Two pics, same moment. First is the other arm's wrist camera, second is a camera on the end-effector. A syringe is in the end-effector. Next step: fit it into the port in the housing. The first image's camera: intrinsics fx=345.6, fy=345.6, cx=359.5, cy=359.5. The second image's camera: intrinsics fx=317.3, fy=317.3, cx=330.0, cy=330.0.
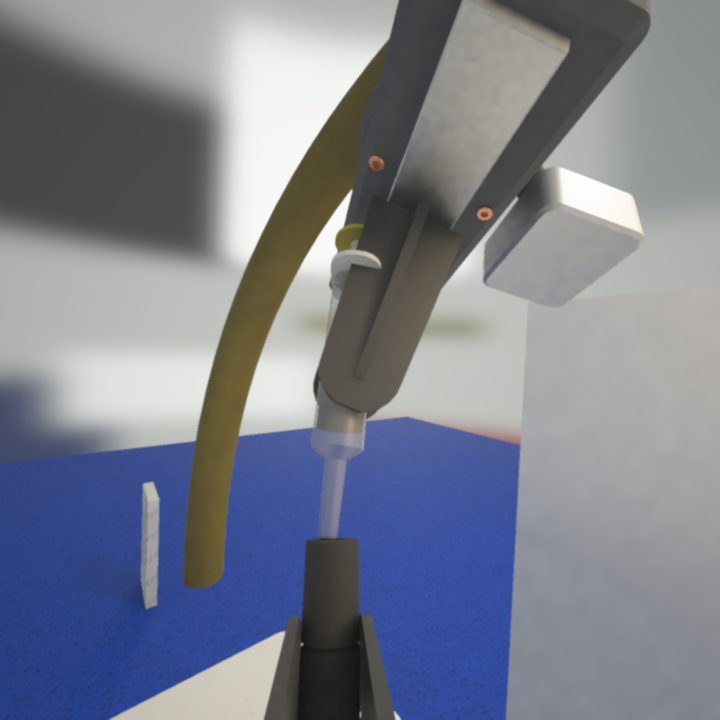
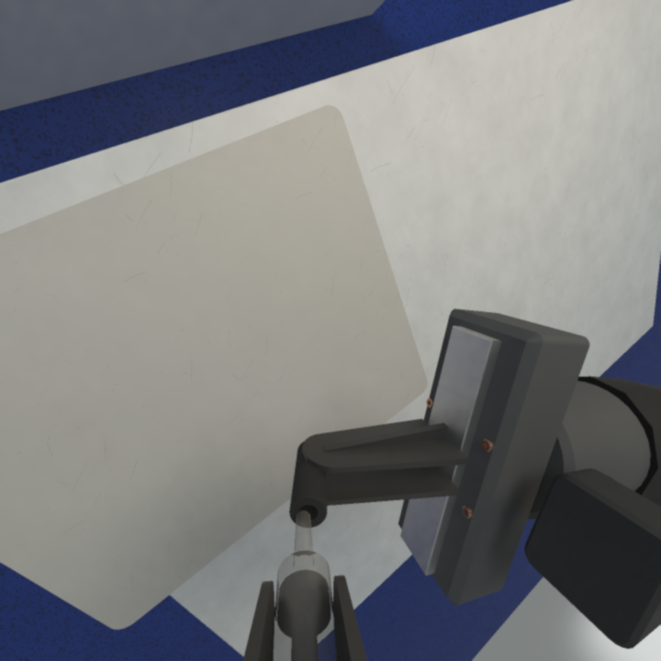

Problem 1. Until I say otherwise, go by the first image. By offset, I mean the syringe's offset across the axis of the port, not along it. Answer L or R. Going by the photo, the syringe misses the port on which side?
L

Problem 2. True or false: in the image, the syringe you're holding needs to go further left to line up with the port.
False

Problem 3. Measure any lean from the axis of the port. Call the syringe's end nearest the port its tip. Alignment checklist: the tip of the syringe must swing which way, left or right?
right

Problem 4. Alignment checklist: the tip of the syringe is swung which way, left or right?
left

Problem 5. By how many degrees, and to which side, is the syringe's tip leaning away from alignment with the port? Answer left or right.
5 degrees, left

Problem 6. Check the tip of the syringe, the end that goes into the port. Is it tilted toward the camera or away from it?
Away from it

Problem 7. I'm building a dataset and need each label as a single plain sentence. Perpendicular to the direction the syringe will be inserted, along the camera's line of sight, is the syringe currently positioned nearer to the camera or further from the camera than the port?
It is positioned further from the camera.

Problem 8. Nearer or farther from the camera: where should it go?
nearer
